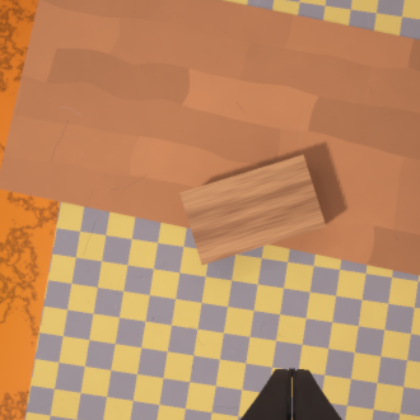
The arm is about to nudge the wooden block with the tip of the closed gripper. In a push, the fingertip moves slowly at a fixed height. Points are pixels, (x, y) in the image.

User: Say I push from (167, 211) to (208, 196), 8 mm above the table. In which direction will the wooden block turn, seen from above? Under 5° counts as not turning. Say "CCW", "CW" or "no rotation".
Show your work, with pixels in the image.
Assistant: In the image, it goes mostly right.
The center of mass is at (254, 210).
The push's line passes above the center of mass.
Pushing right, above the center of mass, turns it clockwise.
Answer: CW
